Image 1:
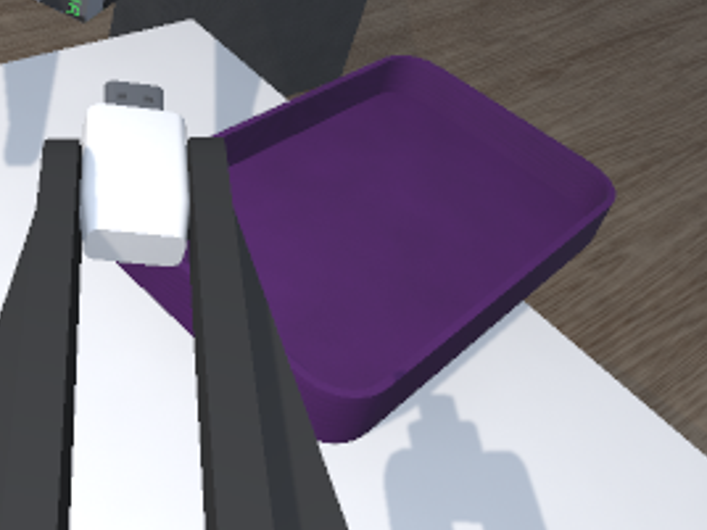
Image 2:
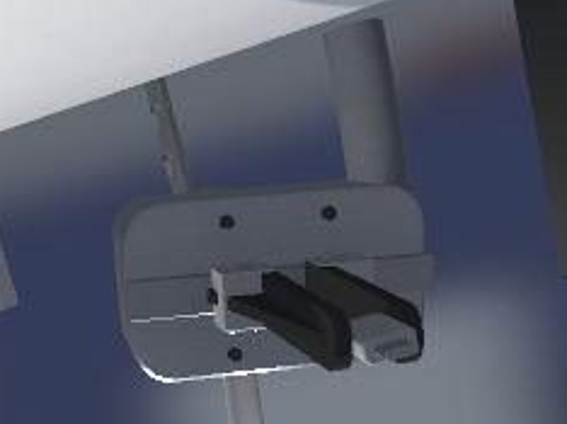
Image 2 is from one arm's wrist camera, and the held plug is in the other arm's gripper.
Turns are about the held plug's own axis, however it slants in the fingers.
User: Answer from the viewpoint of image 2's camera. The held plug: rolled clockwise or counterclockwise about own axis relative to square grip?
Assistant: counterclockwise
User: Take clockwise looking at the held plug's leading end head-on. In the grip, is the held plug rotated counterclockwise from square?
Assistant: yes
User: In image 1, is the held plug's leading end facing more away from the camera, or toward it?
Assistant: away
